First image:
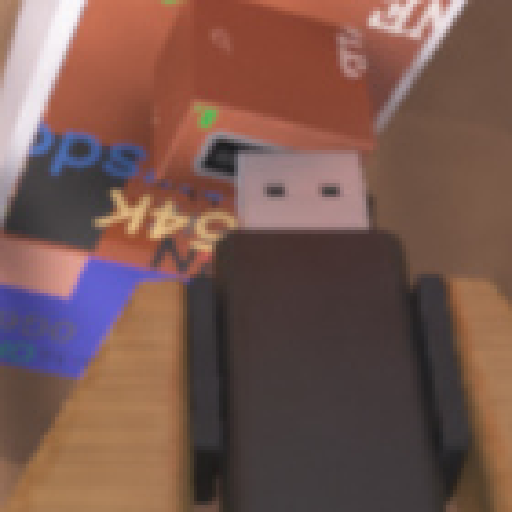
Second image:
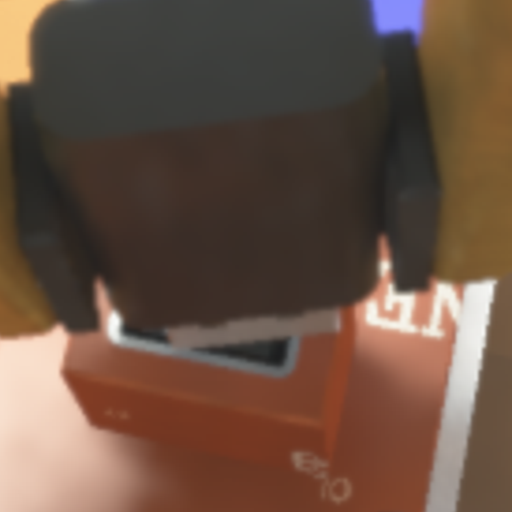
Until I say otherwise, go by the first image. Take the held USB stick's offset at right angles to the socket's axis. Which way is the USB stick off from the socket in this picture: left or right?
right
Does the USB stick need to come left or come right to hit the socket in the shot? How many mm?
Left, 3 mm
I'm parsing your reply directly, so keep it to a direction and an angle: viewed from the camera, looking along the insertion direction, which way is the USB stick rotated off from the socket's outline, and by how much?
counterclockwise 19°
